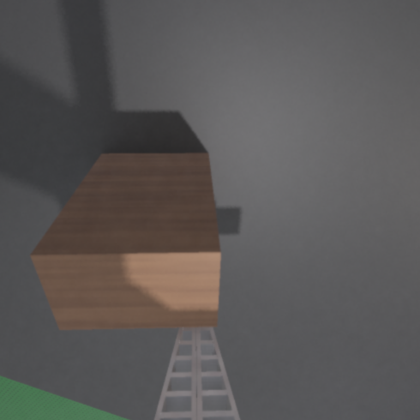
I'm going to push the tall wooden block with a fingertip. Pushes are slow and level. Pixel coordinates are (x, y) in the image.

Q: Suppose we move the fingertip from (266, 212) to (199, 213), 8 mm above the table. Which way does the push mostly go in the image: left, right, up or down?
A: left

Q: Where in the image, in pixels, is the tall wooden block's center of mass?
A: (148, 224)

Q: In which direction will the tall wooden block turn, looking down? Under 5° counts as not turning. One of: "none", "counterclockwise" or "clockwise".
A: clockwise
